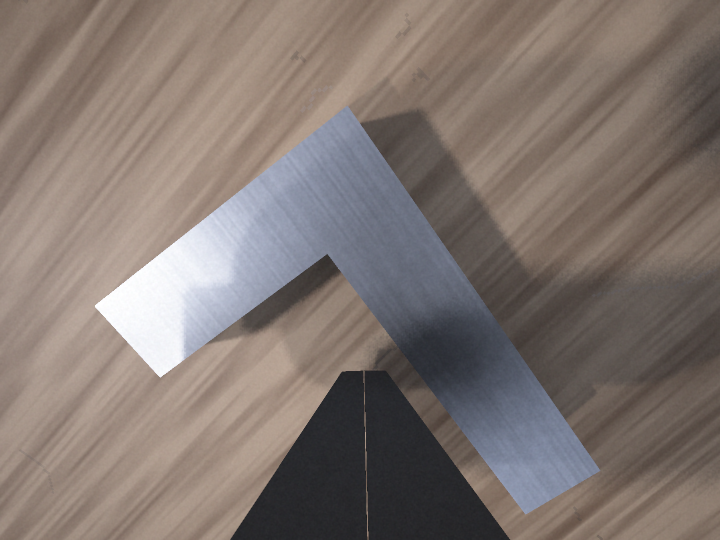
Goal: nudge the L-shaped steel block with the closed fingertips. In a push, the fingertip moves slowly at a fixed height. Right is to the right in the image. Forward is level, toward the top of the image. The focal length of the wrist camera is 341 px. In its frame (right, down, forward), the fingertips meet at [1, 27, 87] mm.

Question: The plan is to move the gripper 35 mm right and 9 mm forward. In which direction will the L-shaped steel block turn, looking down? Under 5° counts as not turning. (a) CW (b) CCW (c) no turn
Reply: b

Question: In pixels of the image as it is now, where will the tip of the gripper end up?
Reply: [504, 344]

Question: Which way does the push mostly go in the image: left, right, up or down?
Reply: right

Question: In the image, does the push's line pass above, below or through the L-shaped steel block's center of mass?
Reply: Below it
